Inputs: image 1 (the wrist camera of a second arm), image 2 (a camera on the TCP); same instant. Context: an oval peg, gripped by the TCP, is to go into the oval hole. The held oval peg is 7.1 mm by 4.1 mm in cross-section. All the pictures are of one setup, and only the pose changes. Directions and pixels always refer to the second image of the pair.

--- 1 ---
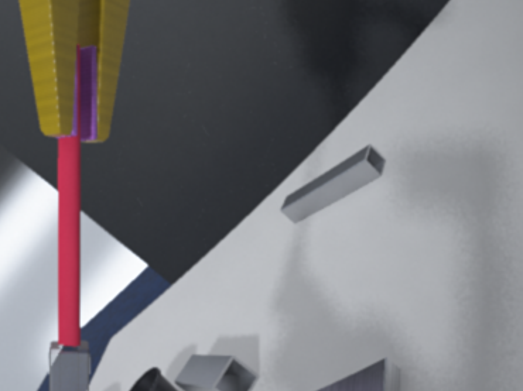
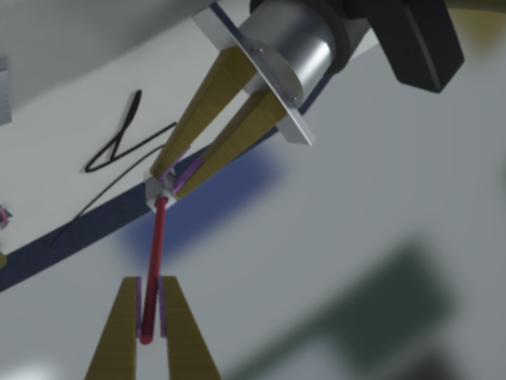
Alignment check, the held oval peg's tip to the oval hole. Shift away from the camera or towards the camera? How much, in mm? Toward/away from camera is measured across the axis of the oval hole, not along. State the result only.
0 mm

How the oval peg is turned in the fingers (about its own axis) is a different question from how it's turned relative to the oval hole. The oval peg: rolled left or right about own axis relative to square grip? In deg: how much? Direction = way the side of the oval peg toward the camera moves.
Right, 13.7°

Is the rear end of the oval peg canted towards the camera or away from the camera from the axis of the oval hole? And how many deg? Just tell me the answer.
Away, 4.9°

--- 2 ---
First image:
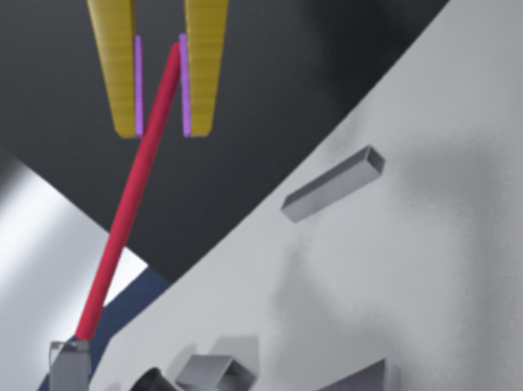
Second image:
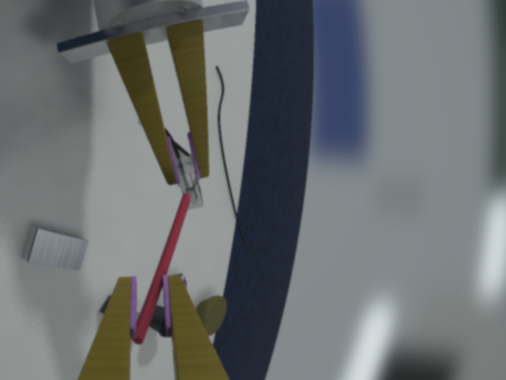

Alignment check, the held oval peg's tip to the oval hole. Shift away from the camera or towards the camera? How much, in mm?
Away, 3 mm

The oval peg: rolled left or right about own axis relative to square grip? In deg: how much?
Left, 1.6°

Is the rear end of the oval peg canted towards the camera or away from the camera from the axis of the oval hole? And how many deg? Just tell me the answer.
Away, 5.8°

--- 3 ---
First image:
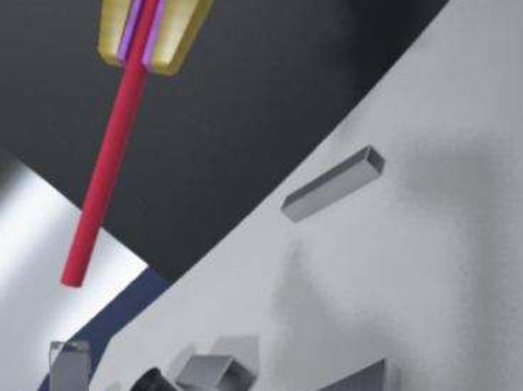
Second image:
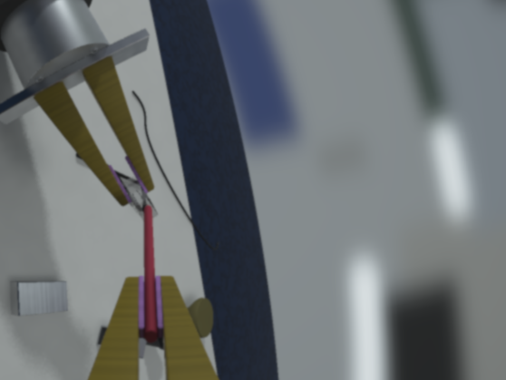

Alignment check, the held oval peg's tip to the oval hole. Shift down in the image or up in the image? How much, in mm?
Down, 8 mm

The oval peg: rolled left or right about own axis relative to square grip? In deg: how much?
Right, 2.7°

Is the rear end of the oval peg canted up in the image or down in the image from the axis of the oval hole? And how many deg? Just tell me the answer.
Down, 7.0°

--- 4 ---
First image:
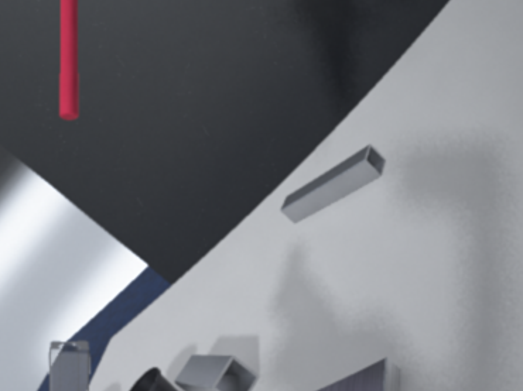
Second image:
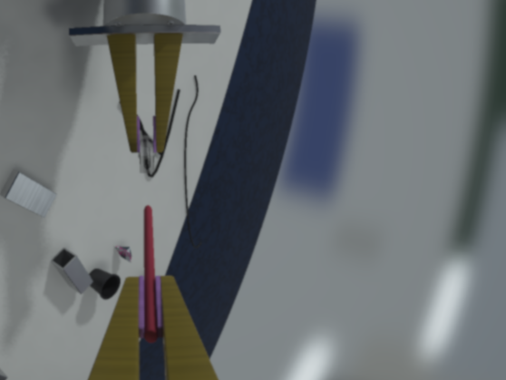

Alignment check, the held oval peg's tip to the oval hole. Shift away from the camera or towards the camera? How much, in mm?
0 mm

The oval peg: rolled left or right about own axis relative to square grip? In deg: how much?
0.0°

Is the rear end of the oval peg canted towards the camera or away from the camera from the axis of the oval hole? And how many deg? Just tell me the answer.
0.0°

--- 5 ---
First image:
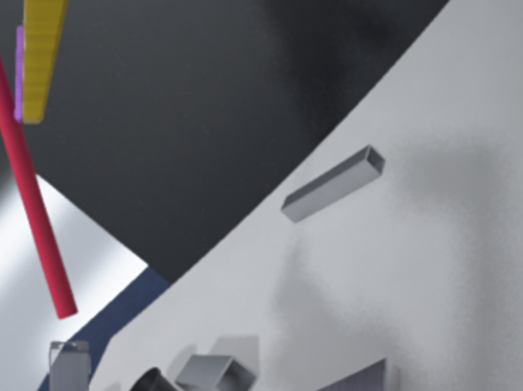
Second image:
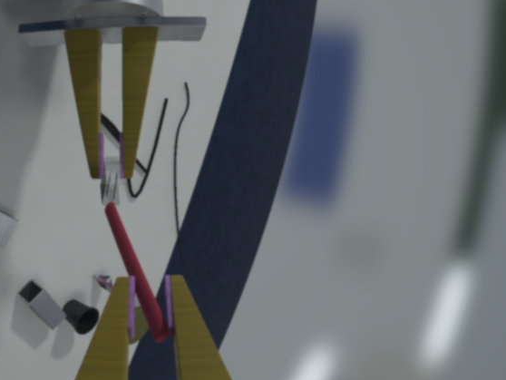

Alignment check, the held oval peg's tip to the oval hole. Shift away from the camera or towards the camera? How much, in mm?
Towards, 3 mm

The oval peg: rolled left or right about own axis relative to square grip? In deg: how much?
Right, 30.5°

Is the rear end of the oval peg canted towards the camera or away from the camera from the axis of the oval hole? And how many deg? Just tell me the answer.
Away, 2.1°
